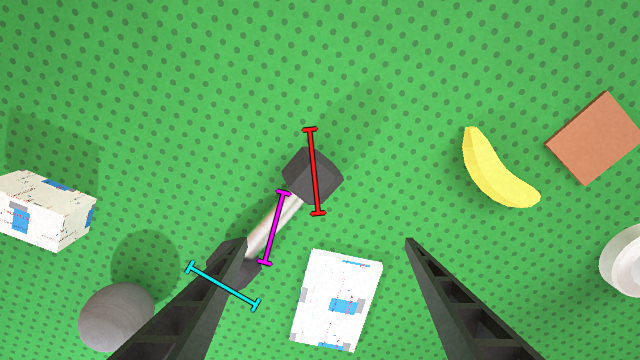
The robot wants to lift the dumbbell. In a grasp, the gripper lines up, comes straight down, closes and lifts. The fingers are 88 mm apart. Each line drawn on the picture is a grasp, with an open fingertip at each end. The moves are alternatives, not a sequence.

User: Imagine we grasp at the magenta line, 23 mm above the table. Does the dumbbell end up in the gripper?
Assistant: No.

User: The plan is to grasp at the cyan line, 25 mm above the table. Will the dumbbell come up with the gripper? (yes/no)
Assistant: no
